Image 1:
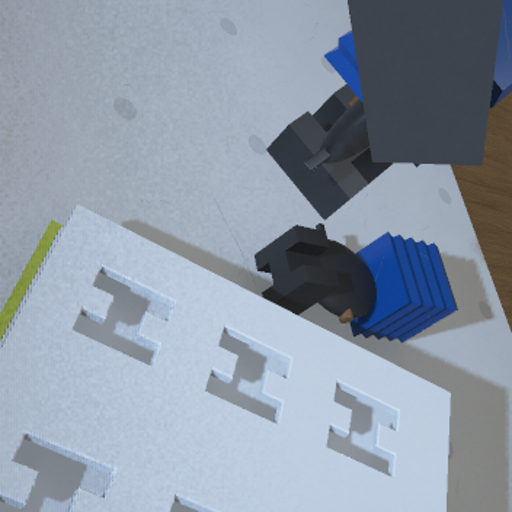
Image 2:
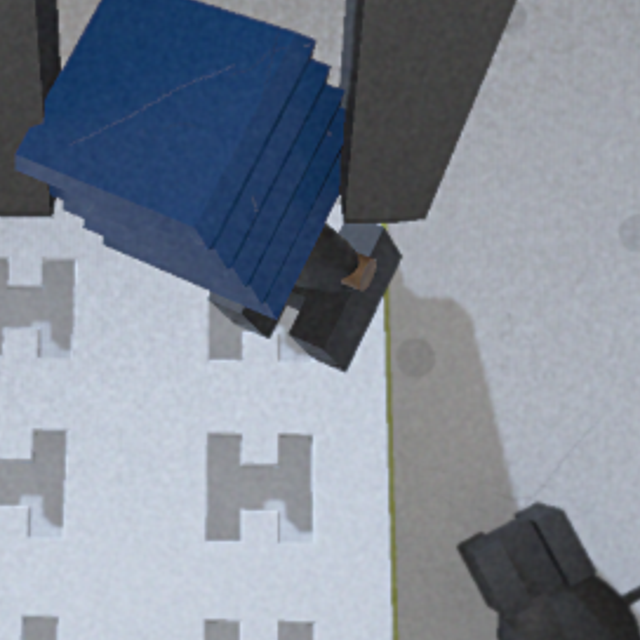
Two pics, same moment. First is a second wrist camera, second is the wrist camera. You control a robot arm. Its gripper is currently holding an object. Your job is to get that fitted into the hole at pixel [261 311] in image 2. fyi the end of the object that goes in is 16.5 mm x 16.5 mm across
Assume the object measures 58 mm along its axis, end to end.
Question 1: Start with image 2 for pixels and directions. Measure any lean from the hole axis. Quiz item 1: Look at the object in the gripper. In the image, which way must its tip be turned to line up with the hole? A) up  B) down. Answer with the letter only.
A
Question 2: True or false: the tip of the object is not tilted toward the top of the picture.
True
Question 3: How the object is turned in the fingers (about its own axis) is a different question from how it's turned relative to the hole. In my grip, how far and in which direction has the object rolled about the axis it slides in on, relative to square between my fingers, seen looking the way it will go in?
28° clockwise
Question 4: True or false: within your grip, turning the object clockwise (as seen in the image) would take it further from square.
True
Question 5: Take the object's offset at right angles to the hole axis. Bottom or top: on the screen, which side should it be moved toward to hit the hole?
top
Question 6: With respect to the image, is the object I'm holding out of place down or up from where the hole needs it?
down
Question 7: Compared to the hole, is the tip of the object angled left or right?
Right.
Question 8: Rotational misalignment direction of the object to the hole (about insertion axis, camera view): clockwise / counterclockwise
clockwise
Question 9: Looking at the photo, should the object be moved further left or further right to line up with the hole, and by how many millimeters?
Further left, 5.1 mm
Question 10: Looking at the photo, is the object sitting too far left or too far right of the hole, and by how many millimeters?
Too far right, 5.1 mm
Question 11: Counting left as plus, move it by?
5.1 mm
